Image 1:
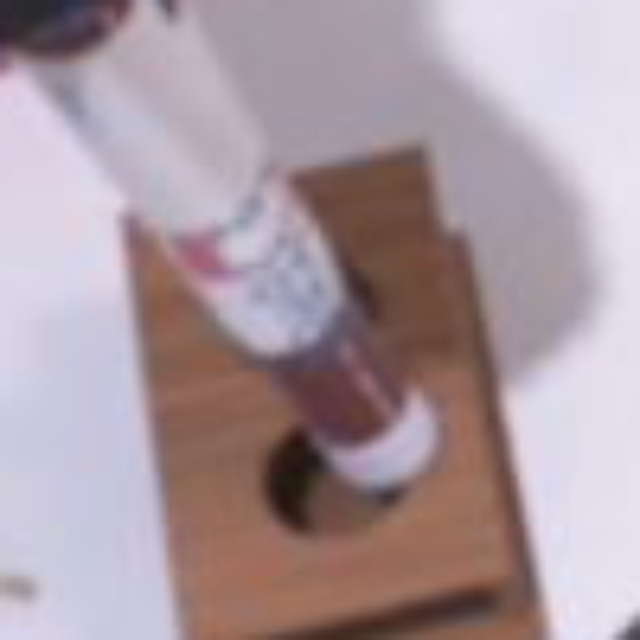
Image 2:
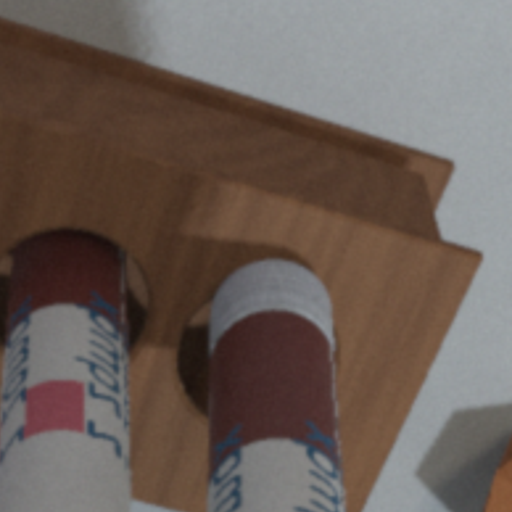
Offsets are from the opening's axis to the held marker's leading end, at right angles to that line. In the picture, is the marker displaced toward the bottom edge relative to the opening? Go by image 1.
No
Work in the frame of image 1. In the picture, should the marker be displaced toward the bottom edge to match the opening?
Yes
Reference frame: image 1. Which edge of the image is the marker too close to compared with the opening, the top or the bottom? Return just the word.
top
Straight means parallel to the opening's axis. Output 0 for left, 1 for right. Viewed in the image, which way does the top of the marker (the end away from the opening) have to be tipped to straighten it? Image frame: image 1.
1
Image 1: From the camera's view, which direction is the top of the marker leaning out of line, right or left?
Left
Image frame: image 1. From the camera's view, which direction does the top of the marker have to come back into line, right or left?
Right
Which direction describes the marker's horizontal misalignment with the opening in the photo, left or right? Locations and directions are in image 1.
Right
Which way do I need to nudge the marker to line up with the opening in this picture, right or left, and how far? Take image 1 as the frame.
Left, 7.3 mm
